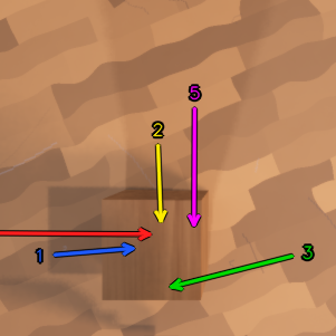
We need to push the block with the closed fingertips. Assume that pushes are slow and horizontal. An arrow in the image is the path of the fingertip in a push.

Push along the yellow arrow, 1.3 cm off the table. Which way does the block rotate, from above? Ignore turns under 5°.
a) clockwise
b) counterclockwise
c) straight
c
